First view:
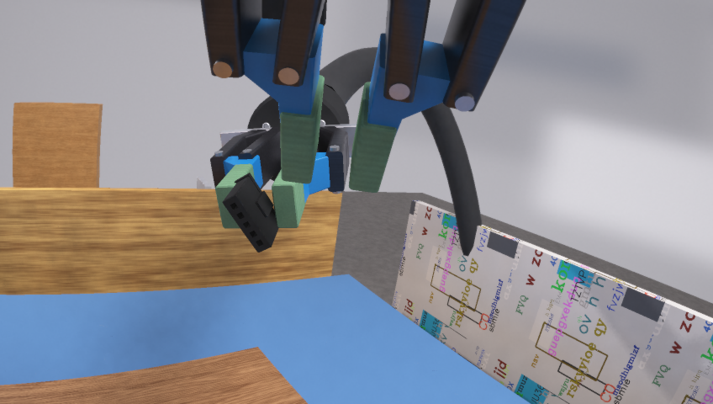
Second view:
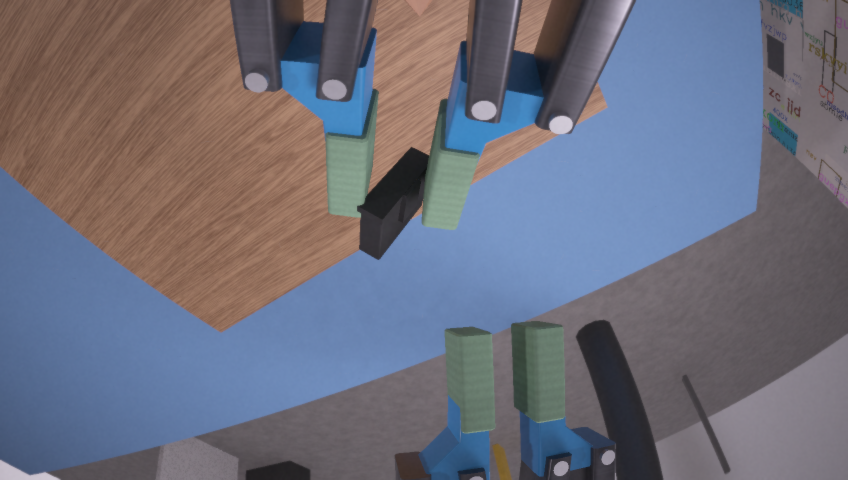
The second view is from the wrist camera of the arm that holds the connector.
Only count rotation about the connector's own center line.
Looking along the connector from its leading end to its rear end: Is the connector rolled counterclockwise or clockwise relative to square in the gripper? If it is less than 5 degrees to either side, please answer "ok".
Counterclockwise
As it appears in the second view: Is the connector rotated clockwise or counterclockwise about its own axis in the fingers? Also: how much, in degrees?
26 degrees clockwise
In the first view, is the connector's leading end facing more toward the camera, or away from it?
Toward
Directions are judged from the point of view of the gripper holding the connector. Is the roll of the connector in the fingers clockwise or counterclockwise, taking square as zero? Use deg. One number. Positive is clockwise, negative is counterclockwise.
26
